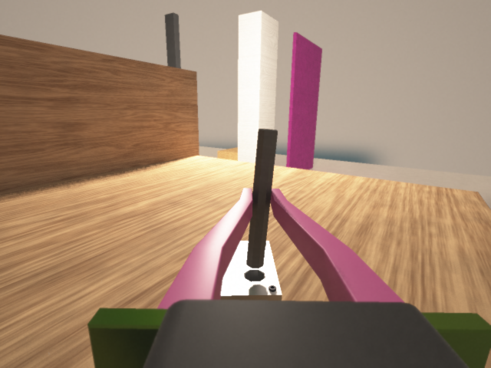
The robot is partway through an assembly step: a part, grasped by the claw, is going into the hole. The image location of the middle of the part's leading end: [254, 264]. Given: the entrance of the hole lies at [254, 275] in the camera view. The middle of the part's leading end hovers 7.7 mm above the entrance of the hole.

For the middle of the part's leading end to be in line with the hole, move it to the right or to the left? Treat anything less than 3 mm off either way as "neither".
neither

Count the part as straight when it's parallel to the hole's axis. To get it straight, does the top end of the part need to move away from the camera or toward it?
Toward

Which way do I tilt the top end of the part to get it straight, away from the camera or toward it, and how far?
Toward the camera, 1.6 degrees

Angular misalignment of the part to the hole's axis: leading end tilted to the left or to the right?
left

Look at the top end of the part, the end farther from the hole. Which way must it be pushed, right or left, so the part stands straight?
Left

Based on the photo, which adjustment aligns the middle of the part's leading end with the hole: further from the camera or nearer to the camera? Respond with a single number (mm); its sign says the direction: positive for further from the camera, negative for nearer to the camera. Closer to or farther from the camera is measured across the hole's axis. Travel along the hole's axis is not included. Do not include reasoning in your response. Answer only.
-1.6

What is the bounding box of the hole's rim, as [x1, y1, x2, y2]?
[244, 269, 264, 281]

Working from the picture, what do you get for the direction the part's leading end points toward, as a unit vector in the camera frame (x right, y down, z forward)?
[-0.08, 0.97, 0.23]

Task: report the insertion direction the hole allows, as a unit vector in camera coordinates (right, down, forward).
[-0.01, 0.97, 0.26]

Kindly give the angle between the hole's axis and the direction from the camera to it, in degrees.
56.2°

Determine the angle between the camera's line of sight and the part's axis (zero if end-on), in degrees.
59.9°

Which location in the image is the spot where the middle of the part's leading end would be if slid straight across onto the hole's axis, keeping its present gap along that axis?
[254, 265]

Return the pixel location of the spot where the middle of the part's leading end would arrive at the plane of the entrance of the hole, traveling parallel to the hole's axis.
[254, 274]
